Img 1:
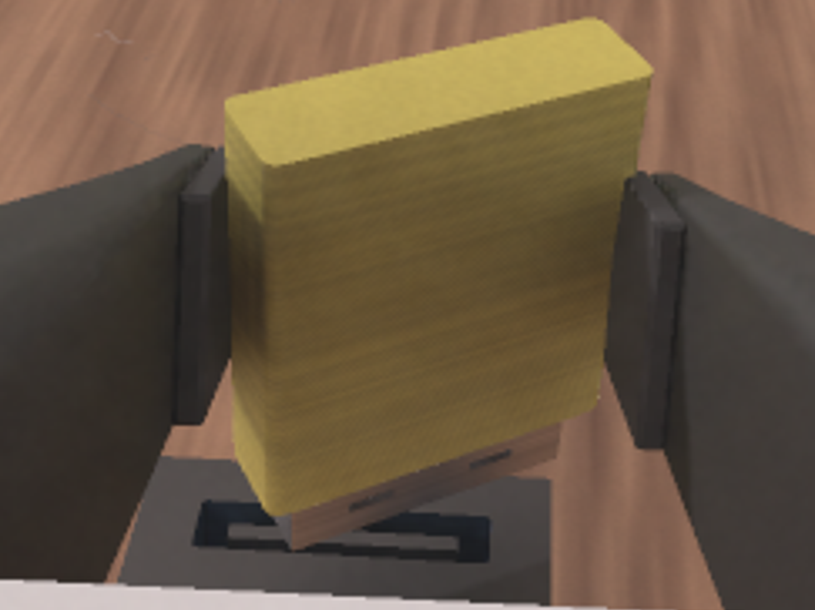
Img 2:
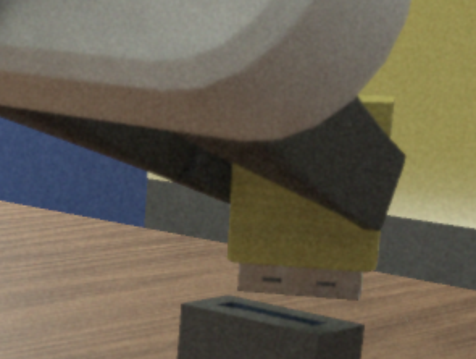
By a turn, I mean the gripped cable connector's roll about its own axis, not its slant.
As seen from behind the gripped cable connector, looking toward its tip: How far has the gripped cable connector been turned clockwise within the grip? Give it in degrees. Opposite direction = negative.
-28.2

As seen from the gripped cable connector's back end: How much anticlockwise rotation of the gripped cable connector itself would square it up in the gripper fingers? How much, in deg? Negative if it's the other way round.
-28.2
